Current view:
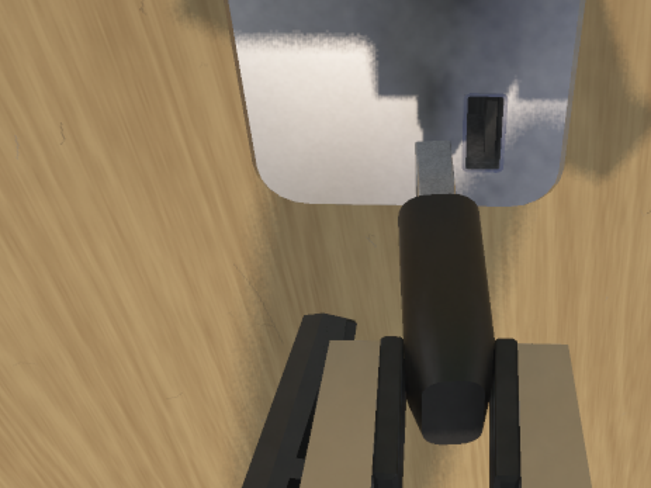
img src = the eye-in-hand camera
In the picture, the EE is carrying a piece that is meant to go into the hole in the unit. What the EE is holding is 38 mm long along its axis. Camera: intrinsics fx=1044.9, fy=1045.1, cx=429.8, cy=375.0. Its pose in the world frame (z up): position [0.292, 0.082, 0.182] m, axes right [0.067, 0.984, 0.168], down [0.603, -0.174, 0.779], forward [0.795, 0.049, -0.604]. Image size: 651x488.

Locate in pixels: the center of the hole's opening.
(484, 134)
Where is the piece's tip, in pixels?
(432, 176)
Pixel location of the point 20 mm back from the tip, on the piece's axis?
(442, 290)
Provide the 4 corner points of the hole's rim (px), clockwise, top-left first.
(467, 96), (504, 96), (499, 169), (465, 169)
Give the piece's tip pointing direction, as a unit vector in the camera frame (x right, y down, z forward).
[-0.06, -0.79, 0.61]
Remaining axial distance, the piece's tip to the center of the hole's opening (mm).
7.7 mm
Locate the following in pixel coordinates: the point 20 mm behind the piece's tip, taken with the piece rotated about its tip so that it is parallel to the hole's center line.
(428, 290)
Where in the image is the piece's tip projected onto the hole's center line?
(484, 172)
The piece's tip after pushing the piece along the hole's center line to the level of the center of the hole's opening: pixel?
(434, 137)
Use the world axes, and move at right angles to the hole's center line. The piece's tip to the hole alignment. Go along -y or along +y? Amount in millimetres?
6.6 mm +y
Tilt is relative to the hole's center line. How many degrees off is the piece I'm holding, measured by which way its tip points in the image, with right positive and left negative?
-5°
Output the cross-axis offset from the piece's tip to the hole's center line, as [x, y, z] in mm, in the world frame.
[-0.3, 6.6, 1.3]
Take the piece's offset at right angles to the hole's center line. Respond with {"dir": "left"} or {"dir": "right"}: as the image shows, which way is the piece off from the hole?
{"dir": "left"}
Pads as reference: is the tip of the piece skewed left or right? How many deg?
5° left
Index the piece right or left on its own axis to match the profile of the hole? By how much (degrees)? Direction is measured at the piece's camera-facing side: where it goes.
0°
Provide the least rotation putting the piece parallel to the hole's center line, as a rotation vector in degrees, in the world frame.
[5, 0, 0]
